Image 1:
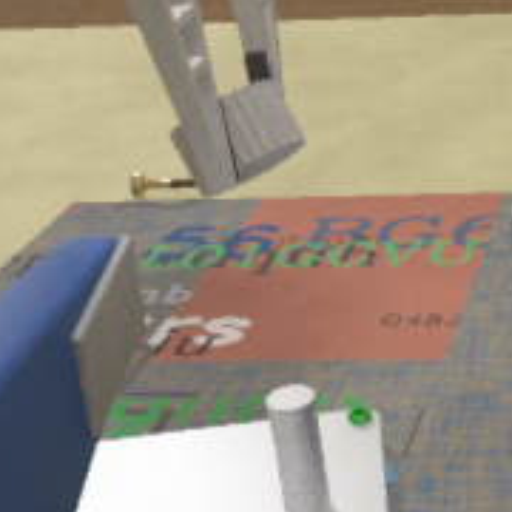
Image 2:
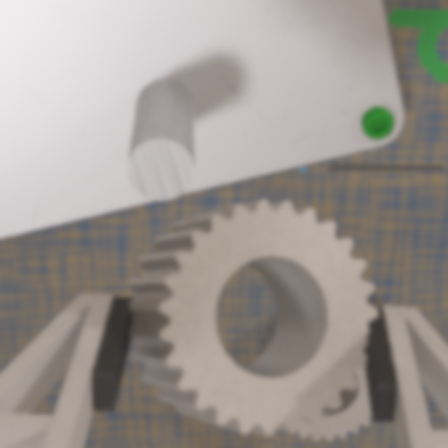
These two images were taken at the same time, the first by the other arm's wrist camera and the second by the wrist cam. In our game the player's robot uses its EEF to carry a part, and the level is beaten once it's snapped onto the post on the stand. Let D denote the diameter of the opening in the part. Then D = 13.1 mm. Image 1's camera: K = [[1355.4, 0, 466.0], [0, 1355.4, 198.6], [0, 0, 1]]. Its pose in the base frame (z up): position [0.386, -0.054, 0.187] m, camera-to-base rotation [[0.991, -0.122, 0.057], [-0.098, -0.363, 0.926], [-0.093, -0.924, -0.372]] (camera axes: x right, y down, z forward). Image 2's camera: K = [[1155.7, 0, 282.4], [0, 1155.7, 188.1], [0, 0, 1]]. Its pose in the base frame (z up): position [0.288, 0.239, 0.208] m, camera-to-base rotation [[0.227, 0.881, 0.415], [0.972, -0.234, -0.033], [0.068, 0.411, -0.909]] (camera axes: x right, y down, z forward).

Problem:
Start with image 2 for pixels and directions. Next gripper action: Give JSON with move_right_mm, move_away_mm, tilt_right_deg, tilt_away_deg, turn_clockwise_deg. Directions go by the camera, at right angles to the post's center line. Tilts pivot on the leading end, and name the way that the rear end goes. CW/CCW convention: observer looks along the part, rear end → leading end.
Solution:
{"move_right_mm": -9.4, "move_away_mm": 3.3, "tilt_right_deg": -18, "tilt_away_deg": 30, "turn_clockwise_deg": 0}
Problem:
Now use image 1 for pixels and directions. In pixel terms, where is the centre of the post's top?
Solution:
(290, 397)
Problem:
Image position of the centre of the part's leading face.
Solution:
(255, 169)
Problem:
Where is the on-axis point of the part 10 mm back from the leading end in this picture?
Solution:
(232, 128)
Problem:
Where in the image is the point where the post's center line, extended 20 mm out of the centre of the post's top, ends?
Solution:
(277, 317)
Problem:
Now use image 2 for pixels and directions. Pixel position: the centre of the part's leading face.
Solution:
(227, 315)
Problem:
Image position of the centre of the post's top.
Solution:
(160, 170)
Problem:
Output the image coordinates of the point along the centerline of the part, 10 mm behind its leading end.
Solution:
(256, 316)
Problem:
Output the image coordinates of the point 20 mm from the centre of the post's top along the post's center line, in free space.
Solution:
(156, 224)
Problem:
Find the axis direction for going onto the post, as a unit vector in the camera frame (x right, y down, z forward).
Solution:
[-0.07, -0.41, 0.91]
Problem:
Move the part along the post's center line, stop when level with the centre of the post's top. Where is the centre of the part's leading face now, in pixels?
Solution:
(219, 152)
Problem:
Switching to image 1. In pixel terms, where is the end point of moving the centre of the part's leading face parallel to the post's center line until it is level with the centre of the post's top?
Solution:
(288, 376)
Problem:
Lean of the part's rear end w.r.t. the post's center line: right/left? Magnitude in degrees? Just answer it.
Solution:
20° left
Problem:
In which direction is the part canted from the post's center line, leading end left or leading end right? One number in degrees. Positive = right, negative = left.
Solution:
20
